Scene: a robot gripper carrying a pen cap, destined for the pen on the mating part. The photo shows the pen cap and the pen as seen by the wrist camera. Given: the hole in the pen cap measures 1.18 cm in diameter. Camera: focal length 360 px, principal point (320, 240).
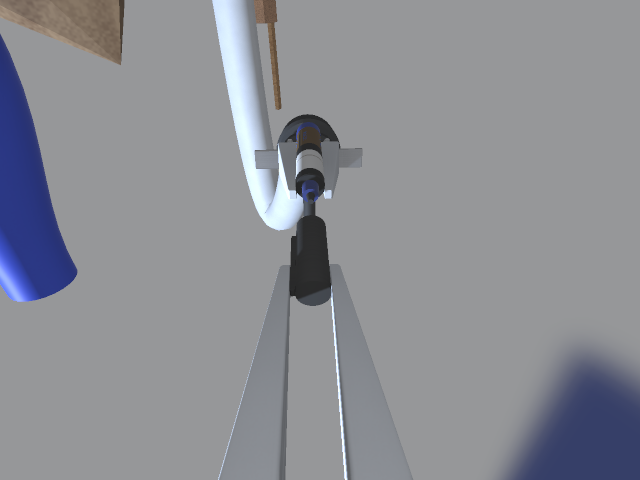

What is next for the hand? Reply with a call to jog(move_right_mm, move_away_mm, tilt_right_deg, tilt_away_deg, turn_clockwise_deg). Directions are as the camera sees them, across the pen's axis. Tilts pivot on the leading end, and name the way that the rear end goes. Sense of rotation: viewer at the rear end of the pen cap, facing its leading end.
jog(0.3, 0.1, 0, 0, 0)
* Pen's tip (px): (310, 201)
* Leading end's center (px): (311, 226)
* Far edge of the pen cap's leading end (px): (311, 238)
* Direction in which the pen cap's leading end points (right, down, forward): [-0.04, -0.63, 0.78]
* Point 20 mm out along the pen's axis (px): (311, 221)
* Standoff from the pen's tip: 25 mm
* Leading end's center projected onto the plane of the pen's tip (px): (310, 201)
